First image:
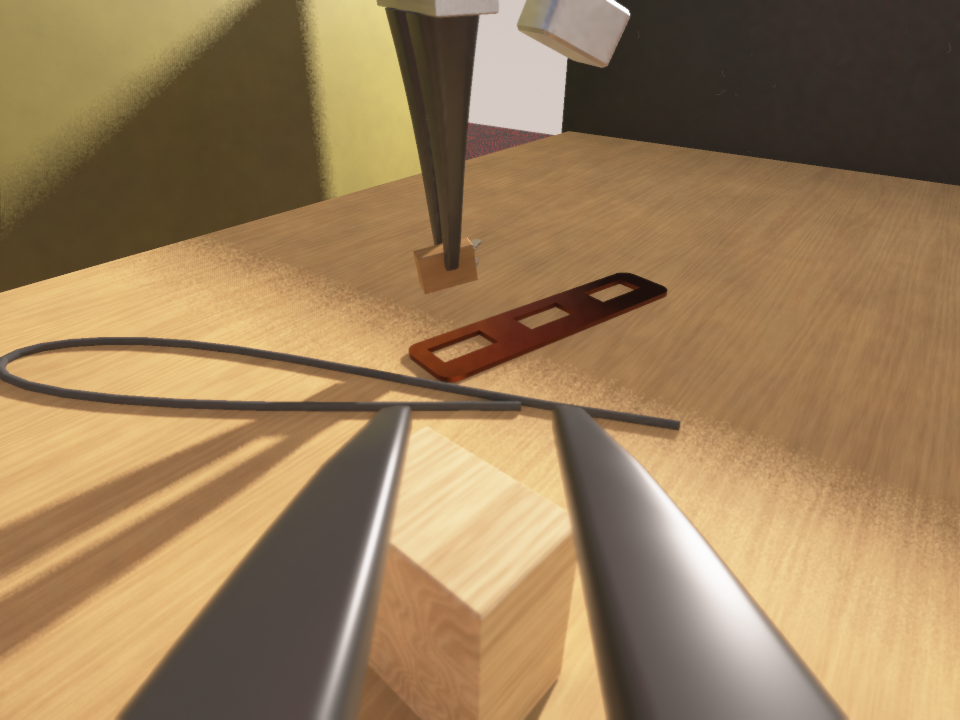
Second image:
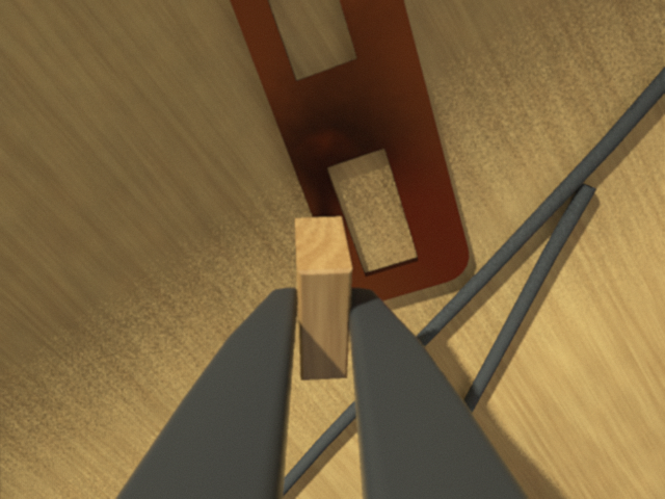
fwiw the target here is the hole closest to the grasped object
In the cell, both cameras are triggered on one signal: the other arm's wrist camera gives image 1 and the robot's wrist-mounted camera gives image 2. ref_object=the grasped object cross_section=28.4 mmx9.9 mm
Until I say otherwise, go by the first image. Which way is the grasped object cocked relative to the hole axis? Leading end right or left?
Right

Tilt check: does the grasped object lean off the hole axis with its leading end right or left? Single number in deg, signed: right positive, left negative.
7

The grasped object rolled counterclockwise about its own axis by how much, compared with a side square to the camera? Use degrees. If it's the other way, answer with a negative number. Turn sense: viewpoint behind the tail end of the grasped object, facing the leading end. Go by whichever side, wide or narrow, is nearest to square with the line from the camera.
12

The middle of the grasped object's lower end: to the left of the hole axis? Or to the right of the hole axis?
Left

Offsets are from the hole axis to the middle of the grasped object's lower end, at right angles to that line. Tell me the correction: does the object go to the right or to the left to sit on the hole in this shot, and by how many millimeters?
To the right, 7.0 millimeters

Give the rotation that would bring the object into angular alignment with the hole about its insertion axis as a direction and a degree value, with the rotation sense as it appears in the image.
anticlockwise 19 deg

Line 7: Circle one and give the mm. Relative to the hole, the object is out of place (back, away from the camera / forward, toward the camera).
Back, away from the camera, 13.5 mm

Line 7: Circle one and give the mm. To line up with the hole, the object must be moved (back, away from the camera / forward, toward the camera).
Forward, toward the camera, 13.5 mm

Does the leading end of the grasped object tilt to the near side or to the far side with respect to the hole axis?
Far side
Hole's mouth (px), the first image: (463, 345)
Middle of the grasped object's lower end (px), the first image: (448, 283)
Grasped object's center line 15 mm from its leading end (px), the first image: (444, 257)
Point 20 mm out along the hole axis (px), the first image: (462, 310)
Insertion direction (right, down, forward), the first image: [-0.02, 0.86, 0.52]
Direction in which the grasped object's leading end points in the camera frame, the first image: [0.11, 0.77, 0.63]
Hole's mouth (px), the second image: (374, 216)
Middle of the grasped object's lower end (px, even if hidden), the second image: (318, 270)
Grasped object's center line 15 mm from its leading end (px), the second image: (322, 312)
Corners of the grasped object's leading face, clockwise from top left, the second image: (297, 219), (338, 217), (335, 315), (300, 316)
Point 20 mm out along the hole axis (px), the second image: (380, 243)
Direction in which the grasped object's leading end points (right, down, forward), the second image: [-0.07, -0.54, 0.84]
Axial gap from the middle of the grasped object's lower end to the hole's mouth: 29.2 mm
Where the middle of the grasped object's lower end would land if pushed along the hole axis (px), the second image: (321, 225)
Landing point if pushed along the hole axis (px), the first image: (449, 333)
